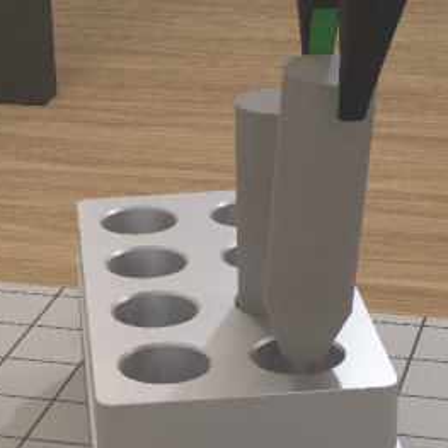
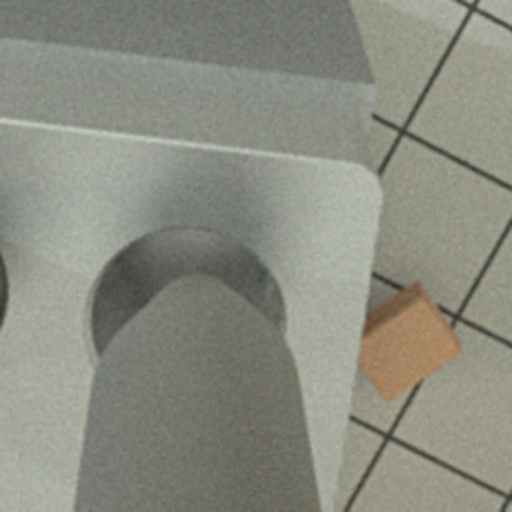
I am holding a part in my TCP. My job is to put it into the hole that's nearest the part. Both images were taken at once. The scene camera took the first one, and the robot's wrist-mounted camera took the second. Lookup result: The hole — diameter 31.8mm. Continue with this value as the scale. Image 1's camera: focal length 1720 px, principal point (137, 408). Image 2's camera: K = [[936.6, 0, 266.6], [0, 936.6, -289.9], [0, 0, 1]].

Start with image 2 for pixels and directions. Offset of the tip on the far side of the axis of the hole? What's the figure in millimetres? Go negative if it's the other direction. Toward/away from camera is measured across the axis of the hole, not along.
-1.6
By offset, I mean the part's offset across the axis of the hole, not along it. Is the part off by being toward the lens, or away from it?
Toward the lens, 1.6 mm.
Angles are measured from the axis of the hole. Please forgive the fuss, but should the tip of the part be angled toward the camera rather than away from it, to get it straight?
Yes
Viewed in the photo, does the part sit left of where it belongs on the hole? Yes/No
No
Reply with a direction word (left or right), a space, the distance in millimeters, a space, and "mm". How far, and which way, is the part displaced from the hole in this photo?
right 1.6 mm
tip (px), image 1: (302, 352)
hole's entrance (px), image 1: (297, 353)
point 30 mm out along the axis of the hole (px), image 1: (297, 274)
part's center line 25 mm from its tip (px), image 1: (309, 288)
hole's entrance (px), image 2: (185, 324)
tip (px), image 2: (195, 319)
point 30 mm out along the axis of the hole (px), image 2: (171, 483)
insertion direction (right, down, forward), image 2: [-0.03, -0.06, 1.00]
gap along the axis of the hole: 0.8 mm
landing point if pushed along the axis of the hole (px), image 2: (195, 316)
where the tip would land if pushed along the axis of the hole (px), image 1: (302, 355)
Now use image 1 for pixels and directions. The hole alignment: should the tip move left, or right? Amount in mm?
1.9 mm left
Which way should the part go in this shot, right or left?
It should go left.
